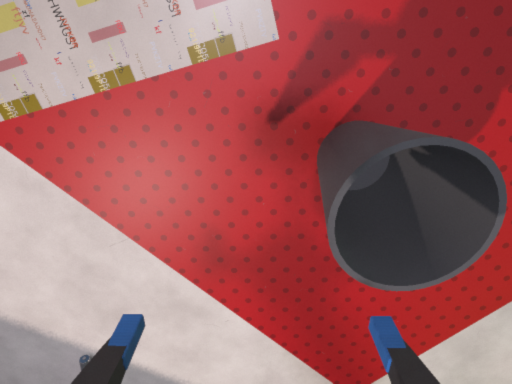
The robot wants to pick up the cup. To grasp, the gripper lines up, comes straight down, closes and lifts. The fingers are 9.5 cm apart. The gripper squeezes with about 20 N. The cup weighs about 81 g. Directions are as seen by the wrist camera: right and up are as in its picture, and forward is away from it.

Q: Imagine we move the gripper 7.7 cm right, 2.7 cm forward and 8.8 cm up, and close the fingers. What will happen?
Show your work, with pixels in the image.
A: Open fingertips: [313, 125] and [499, 126]
Their height above the table: 7.7 cm
Way in: clear.
The fingers overlap it by 2.7 cm from their tips.
They meet a corner or a slope.
That's too steep for friction to hold.
Answer: It slips out as the fingers close.

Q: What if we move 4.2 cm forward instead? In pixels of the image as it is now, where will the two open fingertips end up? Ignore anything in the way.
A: [172, 288] and [341, 289]
